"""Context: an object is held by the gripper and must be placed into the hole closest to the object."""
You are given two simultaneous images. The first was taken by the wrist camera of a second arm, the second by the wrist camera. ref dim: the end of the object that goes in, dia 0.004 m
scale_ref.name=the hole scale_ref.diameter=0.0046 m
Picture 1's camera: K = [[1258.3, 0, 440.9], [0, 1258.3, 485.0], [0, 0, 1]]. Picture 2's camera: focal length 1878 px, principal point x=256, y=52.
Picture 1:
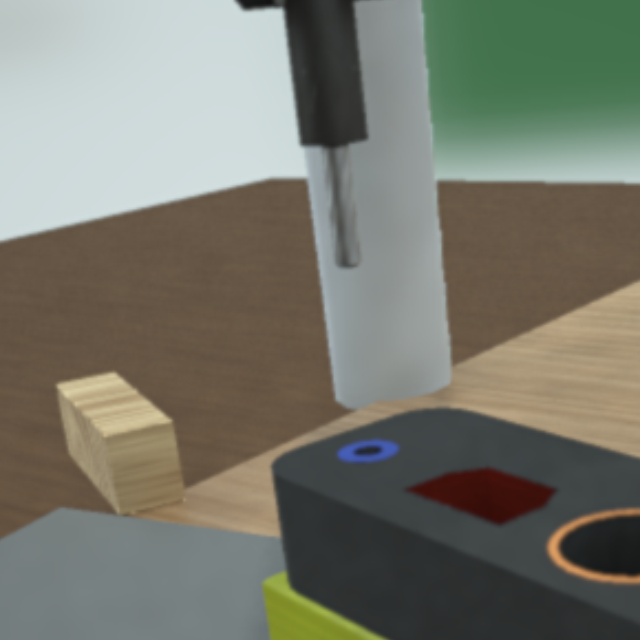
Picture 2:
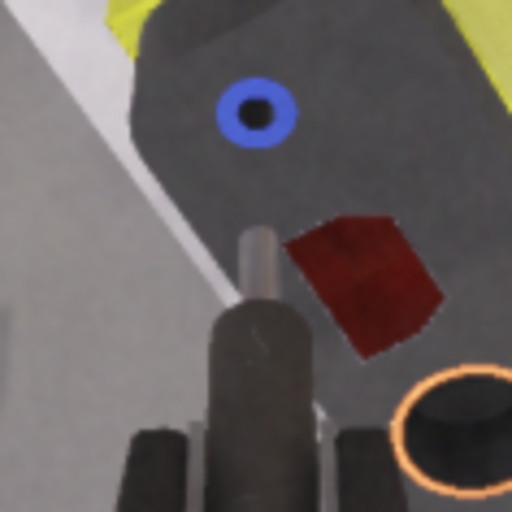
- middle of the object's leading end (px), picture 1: x=348, y=266
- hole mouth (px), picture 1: x=368, y=451
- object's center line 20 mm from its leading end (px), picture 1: x=332, y=127
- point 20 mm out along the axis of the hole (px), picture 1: x=353, y=326
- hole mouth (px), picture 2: x=256, y=113
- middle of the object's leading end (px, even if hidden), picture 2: x=260, y=238
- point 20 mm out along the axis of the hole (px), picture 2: x=257, y=202
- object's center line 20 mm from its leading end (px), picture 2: x=260, y=353
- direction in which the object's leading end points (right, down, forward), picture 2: [0.00, -0.46, 0.89]
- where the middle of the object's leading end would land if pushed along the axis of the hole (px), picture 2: x=259, y=105
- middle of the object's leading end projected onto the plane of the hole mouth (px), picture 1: x=369, y=448
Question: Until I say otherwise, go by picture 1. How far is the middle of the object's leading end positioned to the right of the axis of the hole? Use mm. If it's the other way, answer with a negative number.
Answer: 0
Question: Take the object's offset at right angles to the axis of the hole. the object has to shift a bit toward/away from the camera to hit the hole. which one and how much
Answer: toward, 1 mm
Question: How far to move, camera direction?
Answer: 1 mm toward the camera.
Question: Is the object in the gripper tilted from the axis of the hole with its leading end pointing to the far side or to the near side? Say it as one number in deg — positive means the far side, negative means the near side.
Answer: 0
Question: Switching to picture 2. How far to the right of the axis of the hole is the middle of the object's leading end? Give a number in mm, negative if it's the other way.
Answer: 0
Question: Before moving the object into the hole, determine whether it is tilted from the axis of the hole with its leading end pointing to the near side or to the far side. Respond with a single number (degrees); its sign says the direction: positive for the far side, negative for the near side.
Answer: 0
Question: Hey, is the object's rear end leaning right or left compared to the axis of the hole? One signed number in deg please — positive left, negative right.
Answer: 0
